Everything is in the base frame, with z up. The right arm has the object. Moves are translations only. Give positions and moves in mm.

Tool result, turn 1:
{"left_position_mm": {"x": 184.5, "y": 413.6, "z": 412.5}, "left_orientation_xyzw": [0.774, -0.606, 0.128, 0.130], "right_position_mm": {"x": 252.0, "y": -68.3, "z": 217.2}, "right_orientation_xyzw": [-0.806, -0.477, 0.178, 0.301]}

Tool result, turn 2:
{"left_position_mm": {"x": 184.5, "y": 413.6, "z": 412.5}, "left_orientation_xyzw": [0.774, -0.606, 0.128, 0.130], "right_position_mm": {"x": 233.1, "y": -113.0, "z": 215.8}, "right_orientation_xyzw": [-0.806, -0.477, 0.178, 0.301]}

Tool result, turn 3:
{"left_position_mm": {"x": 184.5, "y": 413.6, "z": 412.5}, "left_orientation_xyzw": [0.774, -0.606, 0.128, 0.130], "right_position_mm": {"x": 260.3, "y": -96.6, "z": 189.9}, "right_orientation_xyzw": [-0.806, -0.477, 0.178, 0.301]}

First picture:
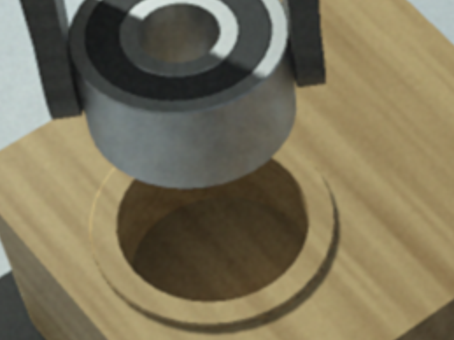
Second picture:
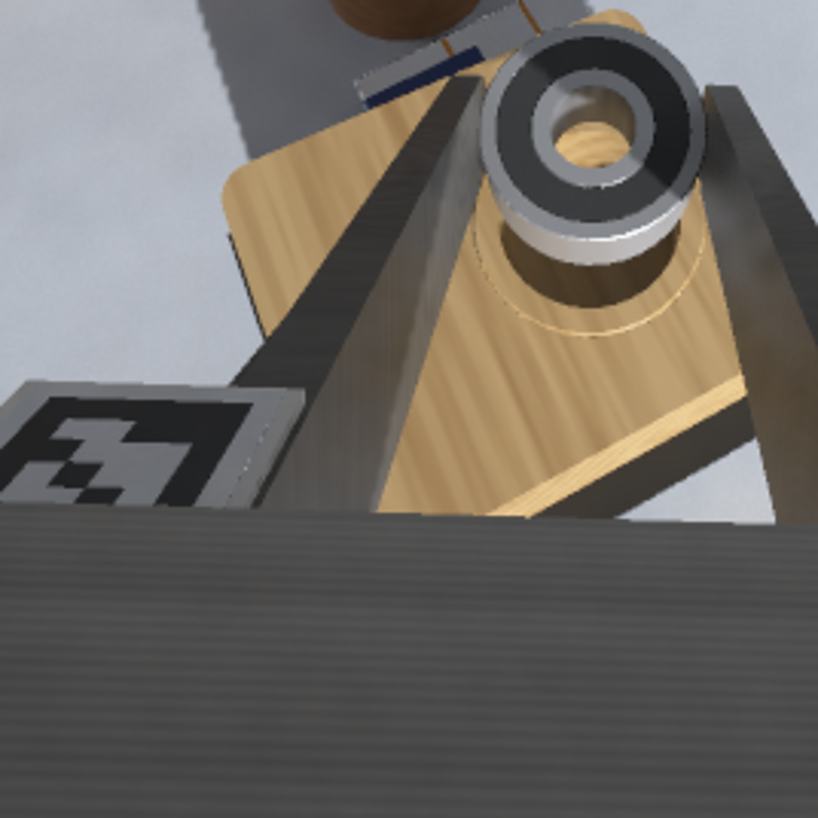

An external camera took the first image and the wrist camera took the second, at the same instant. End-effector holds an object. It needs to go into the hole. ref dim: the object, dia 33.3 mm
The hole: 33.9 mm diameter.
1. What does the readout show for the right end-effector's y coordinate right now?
-96.6 mm
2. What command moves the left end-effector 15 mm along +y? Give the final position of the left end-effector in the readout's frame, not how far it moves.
{"x": 184.5, "y": 428.6, "z": 412.5}
